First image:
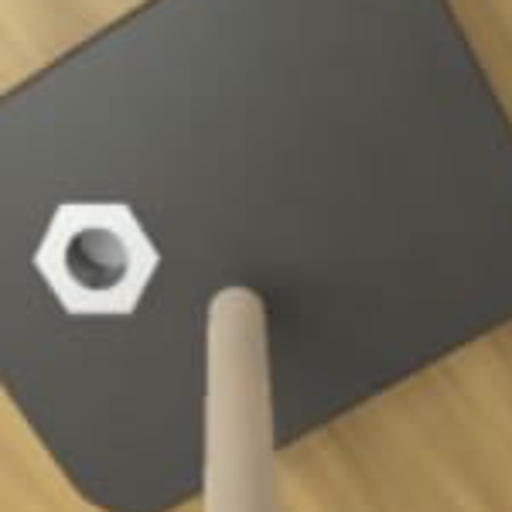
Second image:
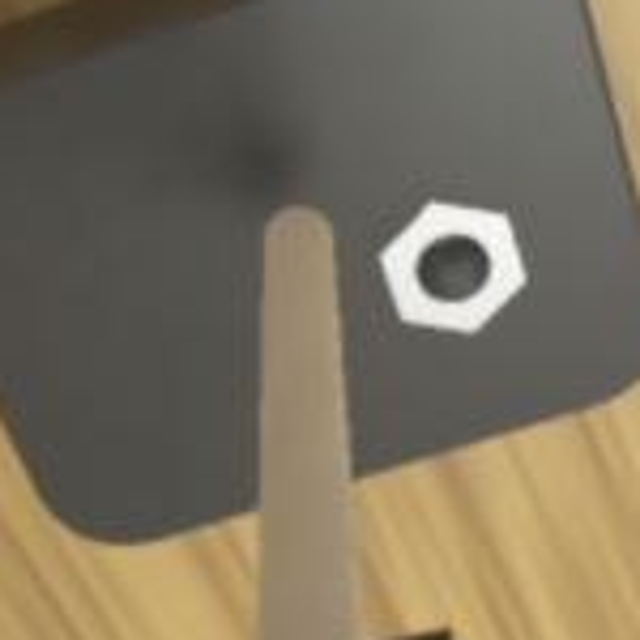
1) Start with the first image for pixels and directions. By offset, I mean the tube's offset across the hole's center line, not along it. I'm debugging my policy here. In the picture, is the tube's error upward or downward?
Downward

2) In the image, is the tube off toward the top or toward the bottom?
Bottom

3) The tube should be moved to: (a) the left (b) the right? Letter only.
a

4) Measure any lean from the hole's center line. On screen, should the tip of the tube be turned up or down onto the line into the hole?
down

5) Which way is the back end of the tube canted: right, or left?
It's canted right.

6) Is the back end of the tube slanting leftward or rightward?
It slants rightward.

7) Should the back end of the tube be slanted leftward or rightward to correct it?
It should be slanted leftward.
